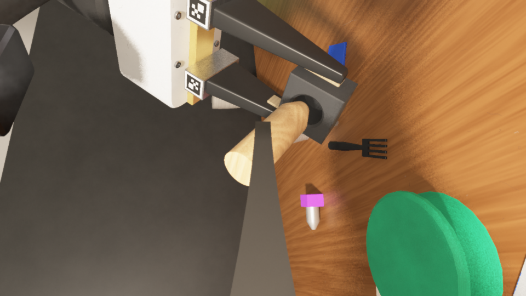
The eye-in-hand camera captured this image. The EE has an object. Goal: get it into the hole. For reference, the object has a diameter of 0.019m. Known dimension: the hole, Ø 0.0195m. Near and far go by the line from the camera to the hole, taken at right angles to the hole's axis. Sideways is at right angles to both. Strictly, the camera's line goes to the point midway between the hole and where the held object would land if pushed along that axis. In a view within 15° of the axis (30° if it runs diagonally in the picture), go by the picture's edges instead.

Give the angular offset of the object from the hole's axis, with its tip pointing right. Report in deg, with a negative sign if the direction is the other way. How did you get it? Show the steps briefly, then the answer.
Tip at (301, 109)
50 mm back along its center line: (251, 158)
If it were straight, that would be at (254, 161)
The difference has a component of 3.9 px left
At about 2.15 px/mm, that's 3.9 / 2.15 = 1.8 mm
Its rear end leans asin(1.8 / 50) = 2° that way, so its tip points right
Answer: 2
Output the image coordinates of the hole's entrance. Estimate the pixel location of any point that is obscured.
(305, 111)
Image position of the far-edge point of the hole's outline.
(296, 121)
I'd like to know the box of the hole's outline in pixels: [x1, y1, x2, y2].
[290, 96, 321, 126]
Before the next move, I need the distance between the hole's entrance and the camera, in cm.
17.6 cm
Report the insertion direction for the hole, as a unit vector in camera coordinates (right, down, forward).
[0.52, -0.57, 0.64]
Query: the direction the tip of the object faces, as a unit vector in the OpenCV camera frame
[0.54, -0.55, 0.64]
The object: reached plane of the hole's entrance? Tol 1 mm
Yes
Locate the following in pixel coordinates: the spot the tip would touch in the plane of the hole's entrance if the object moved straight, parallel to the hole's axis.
(301, 108)
